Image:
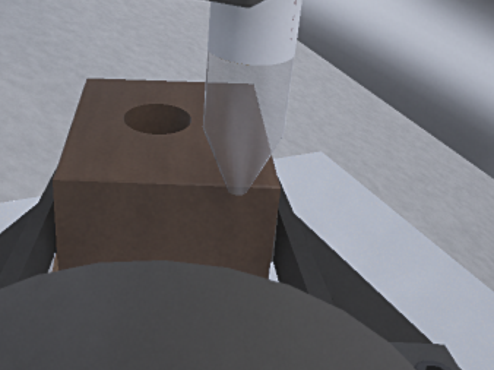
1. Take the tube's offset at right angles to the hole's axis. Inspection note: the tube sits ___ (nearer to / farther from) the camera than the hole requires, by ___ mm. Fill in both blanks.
Nearer to, 27.1 mm

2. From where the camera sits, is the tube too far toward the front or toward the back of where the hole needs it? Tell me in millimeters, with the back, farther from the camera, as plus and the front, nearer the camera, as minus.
-27.1 mm

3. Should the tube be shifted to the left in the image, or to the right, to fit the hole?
It should be shifted to the left.
